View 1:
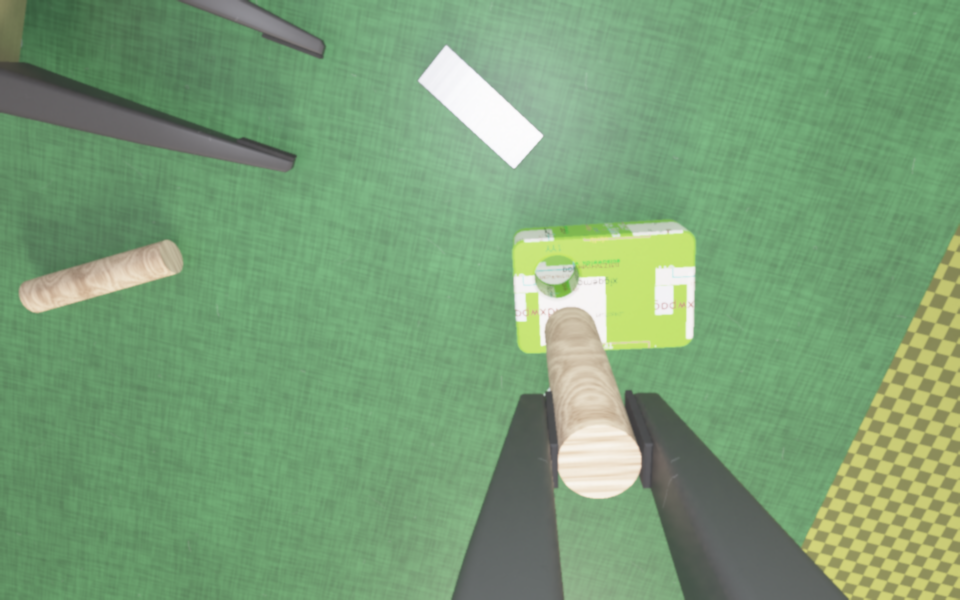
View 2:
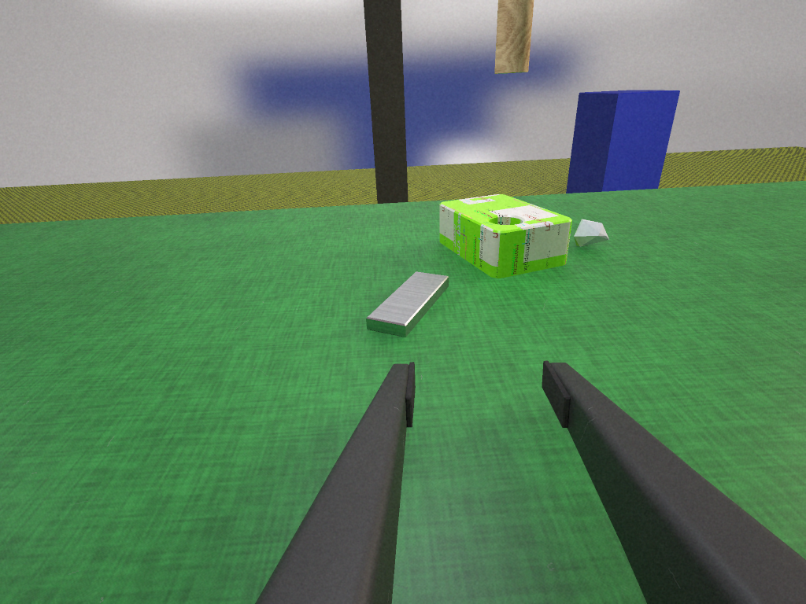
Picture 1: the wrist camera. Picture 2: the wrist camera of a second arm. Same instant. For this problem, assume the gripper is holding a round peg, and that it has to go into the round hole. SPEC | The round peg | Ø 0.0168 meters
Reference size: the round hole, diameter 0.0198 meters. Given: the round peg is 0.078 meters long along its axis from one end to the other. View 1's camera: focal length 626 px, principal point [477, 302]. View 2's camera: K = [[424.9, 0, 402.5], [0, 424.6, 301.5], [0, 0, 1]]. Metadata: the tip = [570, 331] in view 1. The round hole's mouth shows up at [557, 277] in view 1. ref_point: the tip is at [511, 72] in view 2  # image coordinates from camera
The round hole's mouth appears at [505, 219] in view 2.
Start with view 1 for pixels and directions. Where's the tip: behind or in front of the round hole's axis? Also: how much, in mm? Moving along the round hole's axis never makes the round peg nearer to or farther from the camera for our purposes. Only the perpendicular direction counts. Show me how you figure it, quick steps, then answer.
View 1: tip at [570, 331], round hole at [557, 277]
View 2: tip at [511, 72], round hole at [505, 219]
Let g be the gap along the axis, d the offset away from view 1's camera, and s the offset to the right in view 1
s ≈ 0.6 mm
In view 1 it looks 17.7 mm out along the axis: 0.26 g + 0.96 d = 17.7
In view 2 it looks 73.8 mm out along the axis: 0.96 g + 0.19 d + 0.2 s = 73.8
Solving: g = 77.2 mm, d = -2.5 mm
Answer: In front, 2.5 mm

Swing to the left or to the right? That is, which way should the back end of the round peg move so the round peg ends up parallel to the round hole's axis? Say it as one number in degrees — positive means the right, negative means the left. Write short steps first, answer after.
Tip at [570, 331]
50 mm back along its center line: [585, 400]
If it were straight, that would be at [585, 400]
The difference has a component of 0.0 px to the right
At about 4.11 px/mm, that's 0.0 / 4.11 = 0.0 mm
Its back end leans asin(0.0 / 50) = 0° that way
Answer: 0

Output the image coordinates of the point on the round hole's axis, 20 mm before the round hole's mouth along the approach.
[559, 290]

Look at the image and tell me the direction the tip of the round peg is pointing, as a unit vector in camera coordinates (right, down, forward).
[0.07, -0.30, 0.95]

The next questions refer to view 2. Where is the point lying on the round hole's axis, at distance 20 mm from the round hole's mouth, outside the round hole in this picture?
[508, 185]

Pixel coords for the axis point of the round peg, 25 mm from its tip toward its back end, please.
[515, 14]

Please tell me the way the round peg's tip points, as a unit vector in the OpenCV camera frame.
[0.04, 0.89, 0.45]

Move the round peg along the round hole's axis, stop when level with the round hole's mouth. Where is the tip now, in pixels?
[501, 220]

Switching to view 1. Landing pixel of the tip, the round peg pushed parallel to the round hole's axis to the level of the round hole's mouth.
[557, 271]
